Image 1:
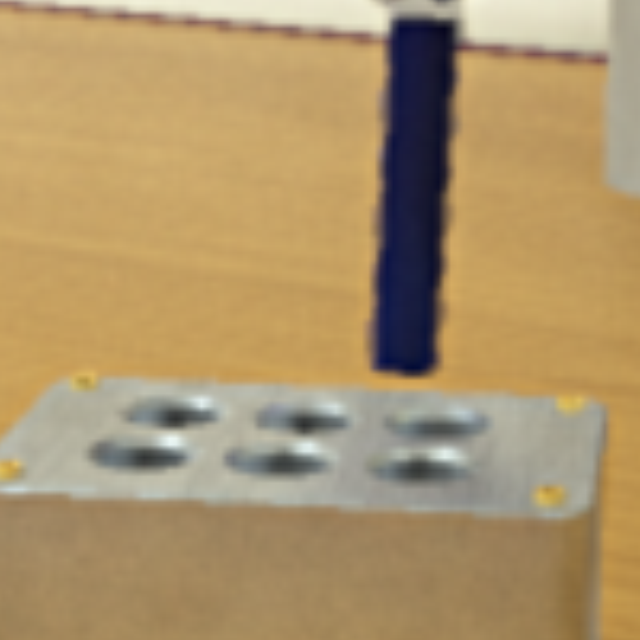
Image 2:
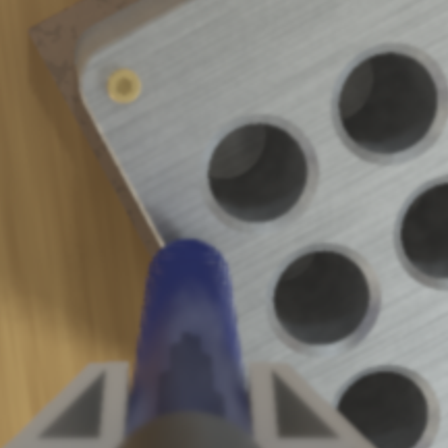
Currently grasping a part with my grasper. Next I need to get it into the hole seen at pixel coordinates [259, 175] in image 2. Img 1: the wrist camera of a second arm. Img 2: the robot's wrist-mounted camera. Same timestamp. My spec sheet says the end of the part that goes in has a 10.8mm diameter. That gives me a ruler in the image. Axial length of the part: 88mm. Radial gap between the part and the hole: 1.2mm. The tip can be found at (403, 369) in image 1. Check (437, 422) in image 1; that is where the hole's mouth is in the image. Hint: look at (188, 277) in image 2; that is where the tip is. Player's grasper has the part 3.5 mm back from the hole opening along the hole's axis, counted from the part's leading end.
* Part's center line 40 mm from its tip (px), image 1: (420, 86)
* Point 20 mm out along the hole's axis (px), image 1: (438, 282)
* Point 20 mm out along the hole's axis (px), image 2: (283, 201)
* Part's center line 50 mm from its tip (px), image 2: (188, 391)
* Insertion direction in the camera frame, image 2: [-0.09, -0.26, 0.96]
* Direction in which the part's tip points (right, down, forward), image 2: [0.00, -0.25, 0.97]
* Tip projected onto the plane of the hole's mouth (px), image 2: (186, 271)
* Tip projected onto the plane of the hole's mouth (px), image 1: (403, 392)
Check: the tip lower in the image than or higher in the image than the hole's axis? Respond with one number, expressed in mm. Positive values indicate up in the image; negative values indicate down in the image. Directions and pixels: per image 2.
-12.6
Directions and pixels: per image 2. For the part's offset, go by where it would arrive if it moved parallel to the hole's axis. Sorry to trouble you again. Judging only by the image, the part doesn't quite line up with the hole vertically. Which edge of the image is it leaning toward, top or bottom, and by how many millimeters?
Bottom, 12.6 mm
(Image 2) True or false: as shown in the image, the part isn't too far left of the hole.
False
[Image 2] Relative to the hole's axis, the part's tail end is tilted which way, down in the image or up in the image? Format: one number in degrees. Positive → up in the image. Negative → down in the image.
1
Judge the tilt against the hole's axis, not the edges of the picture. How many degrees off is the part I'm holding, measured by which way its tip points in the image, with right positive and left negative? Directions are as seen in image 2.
5°
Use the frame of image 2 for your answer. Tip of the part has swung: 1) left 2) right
2
